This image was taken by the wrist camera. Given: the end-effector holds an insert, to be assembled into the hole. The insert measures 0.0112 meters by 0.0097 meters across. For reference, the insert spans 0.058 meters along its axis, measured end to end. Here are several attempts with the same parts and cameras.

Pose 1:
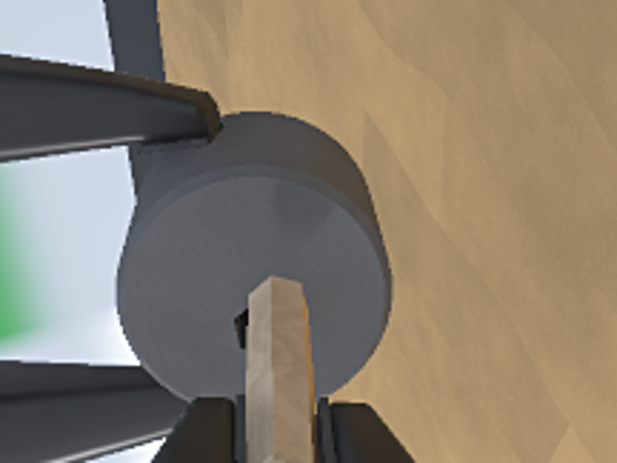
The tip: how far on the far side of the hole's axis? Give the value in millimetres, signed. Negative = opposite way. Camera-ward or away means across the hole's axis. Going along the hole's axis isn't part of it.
-8.5

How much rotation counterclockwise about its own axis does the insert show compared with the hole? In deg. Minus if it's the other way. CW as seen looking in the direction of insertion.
4.1

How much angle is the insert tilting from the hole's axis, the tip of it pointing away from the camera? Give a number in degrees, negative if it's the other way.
-0.5
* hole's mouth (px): x=265, y=329
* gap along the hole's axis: 5.7 mm

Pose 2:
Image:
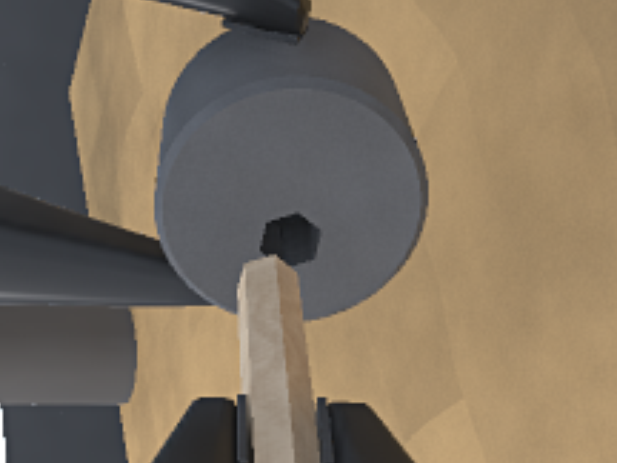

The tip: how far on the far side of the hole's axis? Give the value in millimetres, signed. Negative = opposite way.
-2.4

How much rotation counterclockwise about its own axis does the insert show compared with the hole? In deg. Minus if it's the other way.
-2.1

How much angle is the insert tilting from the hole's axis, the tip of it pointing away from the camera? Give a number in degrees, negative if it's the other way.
-0.3
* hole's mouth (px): x=290, y=241
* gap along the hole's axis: 18.0 mm

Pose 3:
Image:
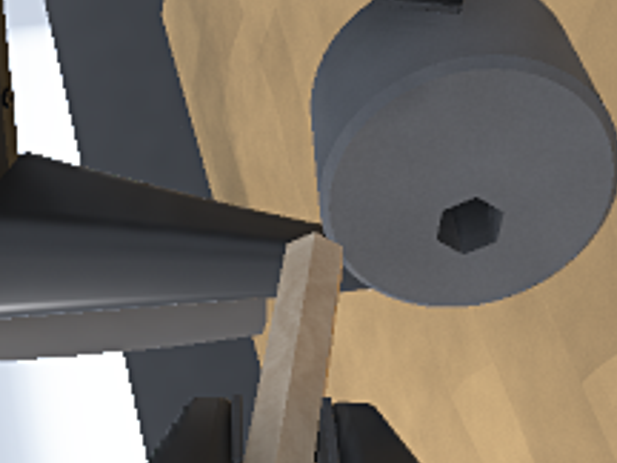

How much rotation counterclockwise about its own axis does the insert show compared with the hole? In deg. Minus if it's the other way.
4.3
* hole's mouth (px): x=469, y=226
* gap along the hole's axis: 10.7 mm

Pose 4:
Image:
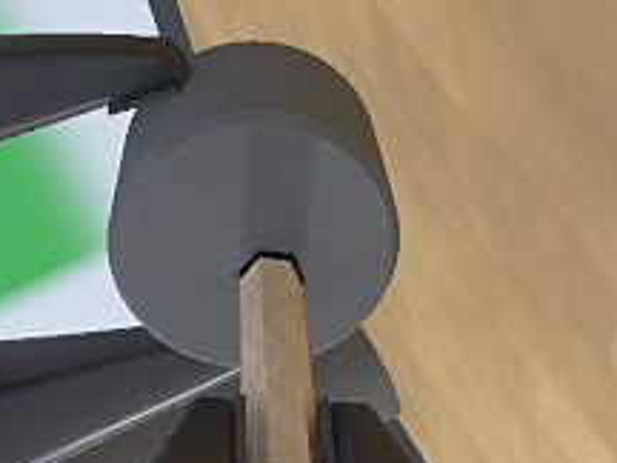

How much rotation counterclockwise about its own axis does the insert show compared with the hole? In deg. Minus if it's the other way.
0.0

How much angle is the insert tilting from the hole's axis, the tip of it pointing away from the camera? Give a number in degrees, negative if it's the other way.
0.0
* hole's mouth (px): x=271, y=277
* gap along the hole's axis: 1.3 mm

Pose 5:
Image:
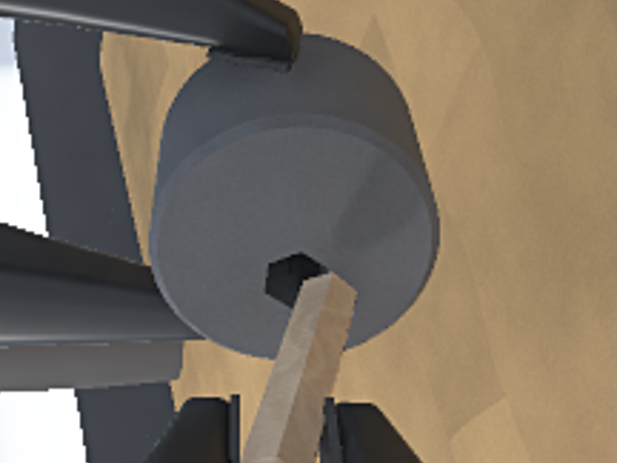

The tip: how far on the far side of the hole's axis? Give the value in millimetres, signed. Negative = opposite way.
1.4

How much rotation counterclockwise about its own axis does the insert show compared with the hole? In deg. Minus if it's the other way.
-0.7

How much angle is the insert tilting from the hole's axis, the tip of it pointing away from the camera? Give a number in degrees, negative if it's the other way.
9.4
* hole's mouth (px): x=296, y=280
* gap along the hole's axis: 4.8 mm
